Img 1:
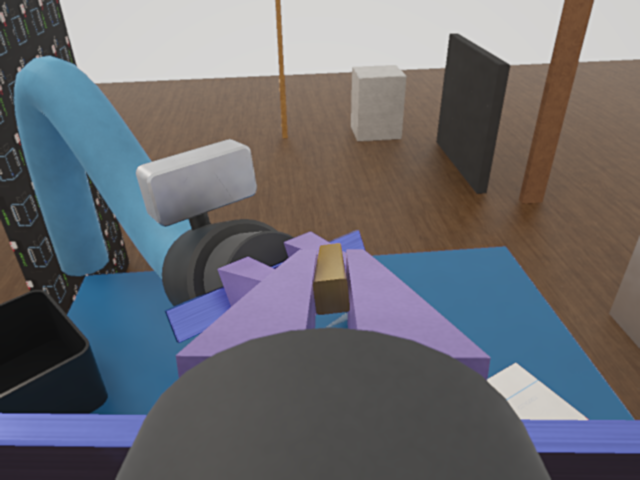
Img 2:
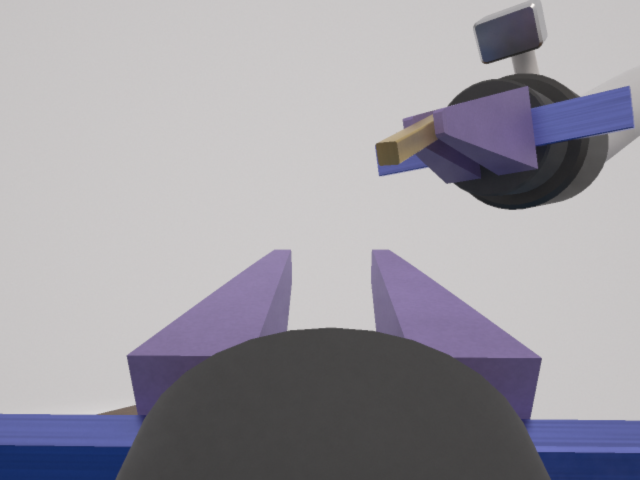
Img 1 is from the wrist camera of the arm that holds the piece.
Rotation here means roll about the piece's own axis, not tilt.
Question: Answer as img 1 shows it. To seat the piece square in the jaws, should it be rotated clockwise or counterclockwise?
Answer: clockwise

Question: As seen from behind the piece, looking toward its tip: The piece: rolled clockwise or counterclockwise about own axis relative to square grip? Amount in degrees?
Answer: 7° counterclockwise

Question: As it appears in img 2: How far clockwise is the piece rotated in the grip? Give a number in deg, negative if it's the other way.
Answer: 7

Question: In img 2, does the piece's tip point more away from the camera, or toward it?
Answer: toward
